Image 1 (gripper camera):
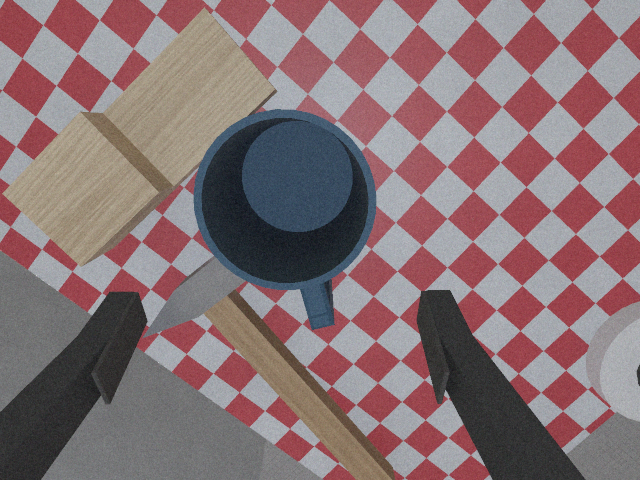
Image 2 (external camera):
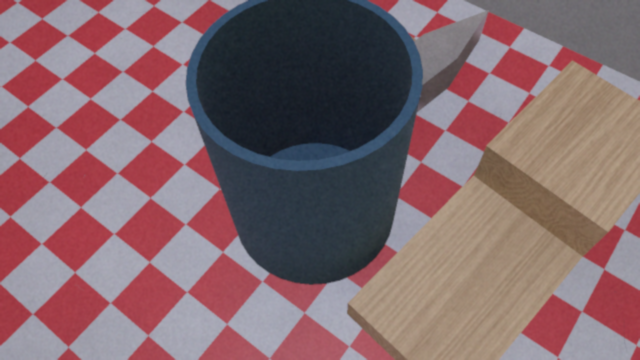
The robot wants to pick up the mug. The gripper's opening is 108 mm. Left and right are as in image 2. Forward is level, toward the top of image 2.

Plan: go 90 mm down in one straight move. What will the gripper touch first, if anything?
Nothing
